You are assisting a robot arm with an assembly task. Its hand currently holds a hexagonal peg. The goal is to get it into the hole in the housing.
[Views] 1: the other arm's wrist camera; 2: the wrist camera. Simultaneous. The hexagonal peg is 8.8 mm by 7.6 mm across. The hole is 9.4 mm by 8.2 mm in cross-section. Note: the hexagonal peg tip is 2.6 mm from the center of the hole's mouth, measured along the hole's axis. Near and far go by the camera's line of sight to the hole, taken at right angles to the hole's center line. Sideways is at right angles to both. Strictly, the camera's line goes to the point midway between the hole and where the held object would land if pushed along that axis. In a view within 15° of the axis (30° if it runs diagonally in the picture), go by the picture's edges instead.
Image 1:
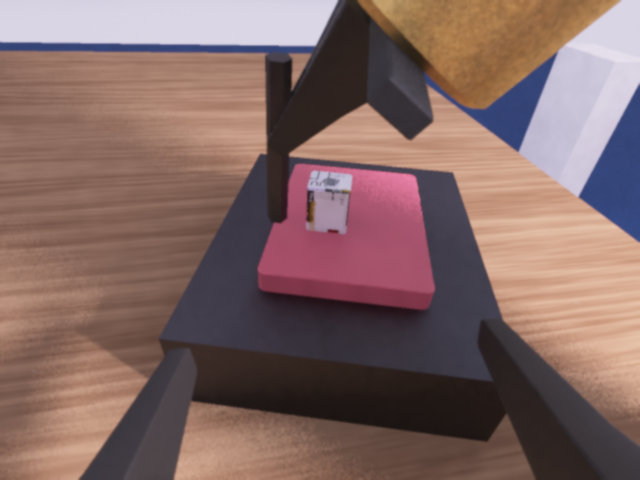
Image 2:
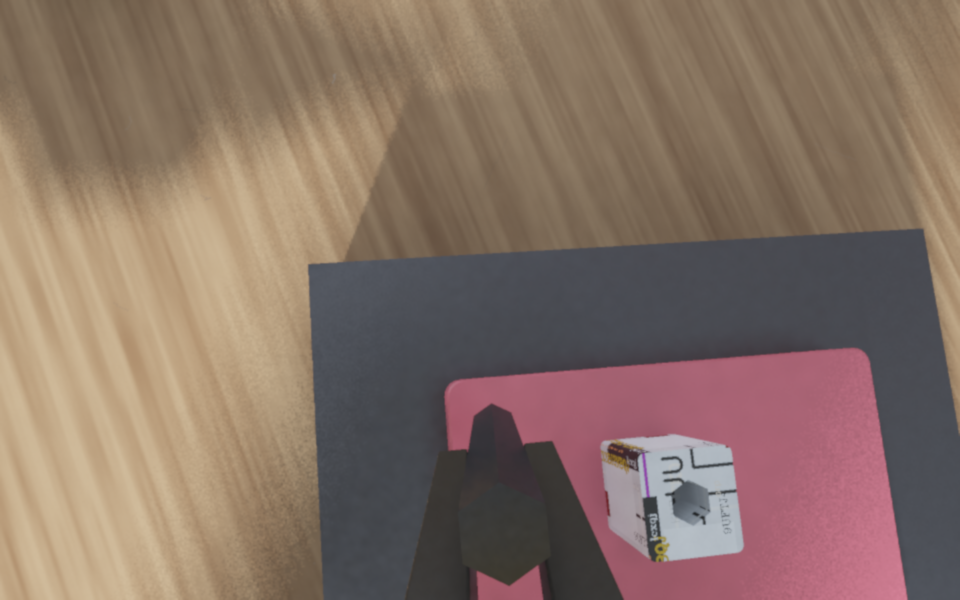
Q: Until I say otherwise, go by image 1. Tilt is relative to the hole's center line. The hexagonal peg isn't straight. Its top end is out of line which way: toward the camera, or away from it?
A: toward

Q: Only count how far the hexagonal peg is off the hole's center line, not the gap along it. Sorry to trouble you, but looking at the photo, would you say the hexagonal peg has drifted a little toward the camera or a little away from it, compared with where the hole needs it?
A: toward

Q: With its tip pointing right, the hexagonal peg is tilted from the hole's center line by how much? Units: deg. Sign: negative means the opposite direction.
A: -1.9

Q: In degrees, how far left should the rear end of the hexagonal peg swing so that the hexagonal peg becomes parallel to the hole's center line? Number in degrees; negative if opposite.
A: 1.9
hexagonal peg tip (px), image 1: [277, 217]
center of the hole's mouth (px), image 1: [330, 181]
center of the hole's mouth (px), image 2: [690, 502]
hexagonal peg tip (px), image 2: [493, 425]
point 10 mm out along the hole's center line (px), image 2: [715, 513]
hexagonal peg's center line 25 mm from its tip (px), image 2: [495, 447]
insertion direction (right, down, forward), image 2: [-0.10, 0.13, 0.99]
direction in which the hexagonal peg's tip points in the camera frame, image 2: [0.02, 0.07, 1.00]
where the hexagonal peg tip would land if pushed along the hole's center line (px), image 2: [491, 424]
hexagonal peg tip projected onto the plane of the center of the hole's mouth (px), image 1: [277, 222]

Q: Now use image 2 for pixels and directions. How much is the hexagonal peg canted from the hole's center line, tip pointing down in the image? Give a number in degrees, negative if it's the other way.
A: -6.0

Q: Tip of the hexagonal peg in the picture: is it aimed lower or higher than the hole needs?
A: higher
